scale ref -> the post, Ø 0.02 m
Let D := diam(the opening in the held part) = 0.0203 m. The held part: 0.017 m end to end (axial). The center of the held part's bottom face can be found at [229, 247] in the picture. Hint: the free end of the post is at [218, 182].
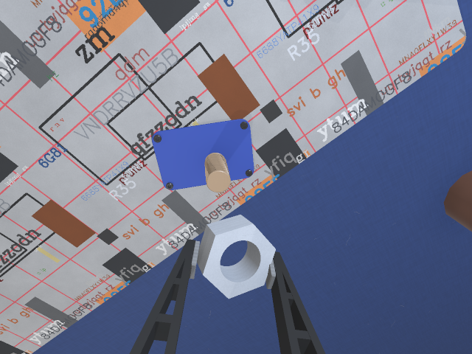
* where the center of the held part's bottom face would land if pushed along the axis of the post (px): [218, 180]
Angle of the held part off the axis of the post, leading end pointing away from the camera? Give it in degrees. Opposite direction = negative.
16
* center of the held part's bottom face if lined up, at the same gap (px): [229, 249]
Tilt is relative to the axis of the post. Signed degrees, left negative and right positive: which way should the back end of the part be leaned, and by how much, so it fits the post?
-14°
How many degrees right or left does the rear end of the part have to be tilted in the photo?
14° left.
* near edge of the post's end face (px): [216, 171]
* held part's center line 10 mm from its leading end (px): [235, 255]
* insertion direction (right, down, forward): [-0.12, -0.43, 0.89]
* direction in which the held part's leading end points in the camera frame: [-0.32, -0.12, 0.94]
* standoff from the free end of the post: 78.5 mm
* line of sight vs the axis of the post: 27 deg
